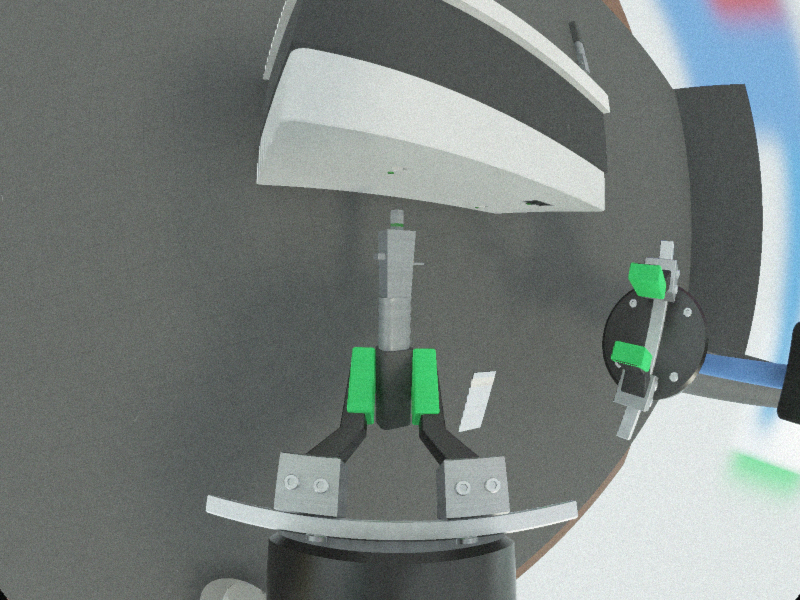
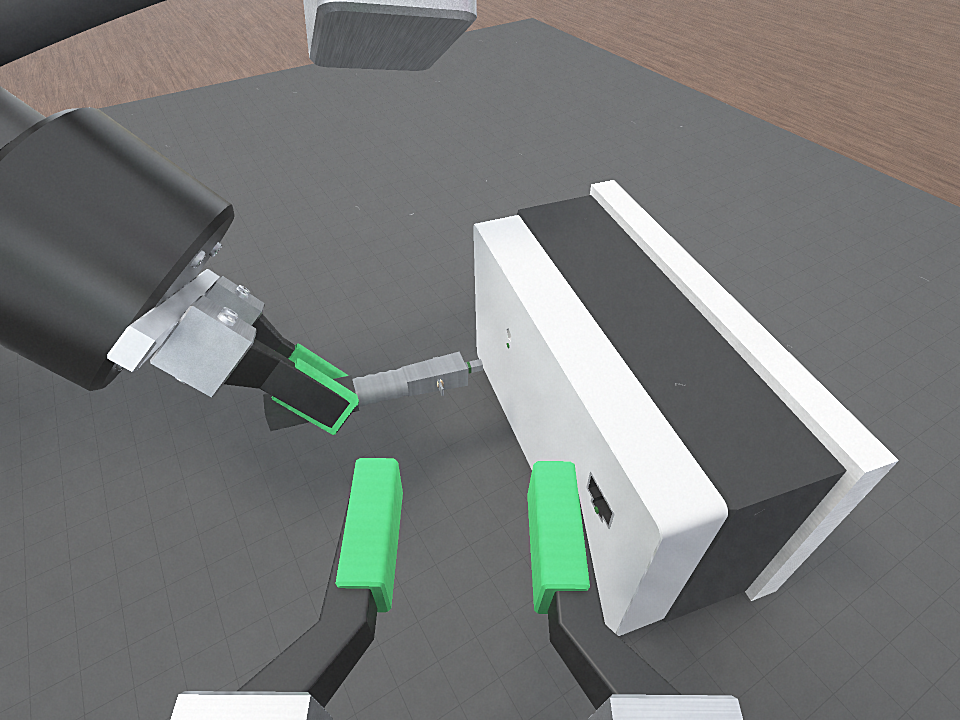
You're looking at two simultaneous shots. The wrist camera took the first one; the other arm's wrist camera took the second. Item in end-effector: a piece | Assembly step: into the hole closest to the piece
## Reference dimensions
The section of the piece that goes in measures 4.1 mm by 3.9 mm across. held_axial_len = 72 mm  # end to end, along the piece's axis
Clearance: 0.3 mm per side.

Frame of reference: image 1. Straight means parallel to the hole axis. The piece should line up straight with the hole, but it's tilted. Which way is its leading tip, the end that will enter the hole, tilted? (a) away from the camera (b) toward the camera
a
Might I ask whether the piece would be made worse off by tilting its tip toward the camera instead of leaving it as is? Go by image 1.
No
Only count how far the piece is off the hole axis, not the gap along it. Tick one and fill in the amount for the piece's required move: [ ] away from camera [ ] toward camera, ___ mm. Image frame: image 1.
Toward camera, 8.1 mm
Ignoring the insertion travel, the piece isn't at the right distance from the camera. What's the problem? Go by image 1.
It's too far from the camera.
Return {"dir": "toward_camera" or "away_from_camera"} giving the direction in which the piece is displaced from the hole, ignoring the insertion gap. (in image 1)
{"dir": "away_from_camera"}
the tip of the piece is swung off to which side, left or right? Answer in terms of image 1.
left
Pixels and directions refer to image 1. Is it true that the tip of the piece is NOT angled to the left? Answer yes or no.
no
